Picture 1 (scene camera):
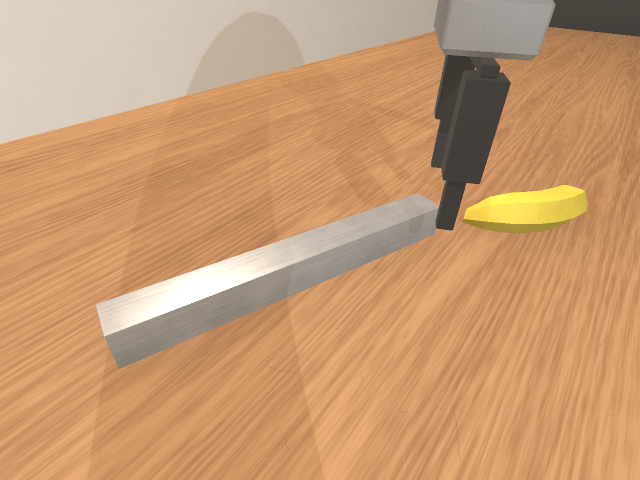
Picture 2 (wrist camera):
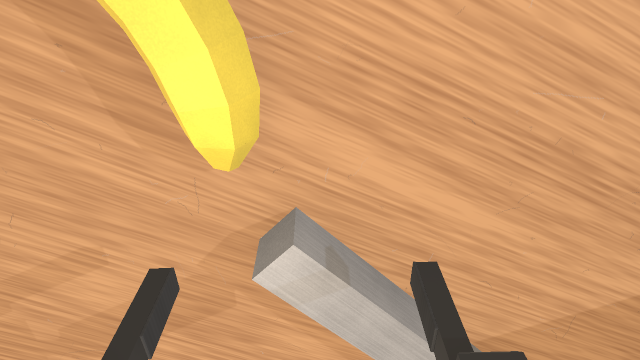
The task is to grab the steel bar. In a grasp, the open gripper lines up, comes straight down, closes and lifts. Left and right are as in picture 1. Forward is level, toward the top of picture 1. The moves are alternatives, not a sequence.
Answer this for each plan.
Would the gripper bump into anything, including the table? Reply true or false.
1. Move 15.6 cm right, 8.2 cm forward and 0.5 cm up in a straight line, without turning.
false
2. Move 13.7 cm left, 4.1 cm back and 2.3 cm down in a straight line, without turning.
true
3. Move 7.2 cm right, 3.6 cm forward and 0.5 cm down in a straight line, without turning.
false
